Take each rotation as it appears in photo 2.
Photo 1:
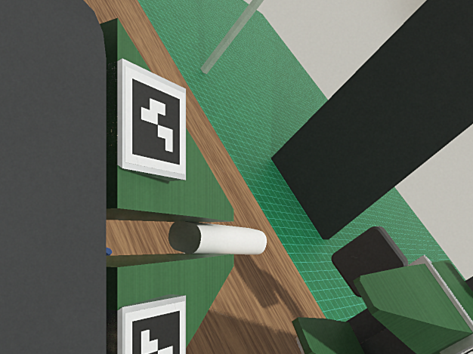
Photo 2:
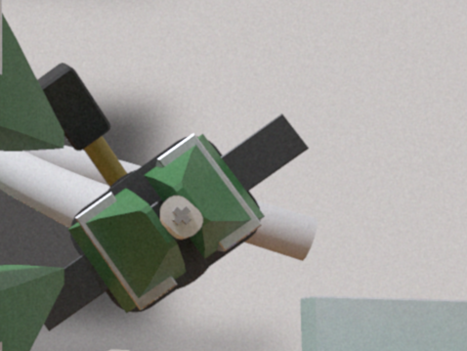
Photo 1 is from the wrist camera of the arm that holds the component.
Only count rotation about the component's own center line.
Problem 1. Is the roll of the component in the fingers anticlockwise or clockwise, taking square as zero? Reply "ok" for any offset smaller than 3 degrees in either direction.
anticlockwise
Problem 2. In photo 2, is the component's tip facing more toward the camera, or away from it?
toward
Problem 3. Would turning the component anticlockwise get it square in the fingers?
no
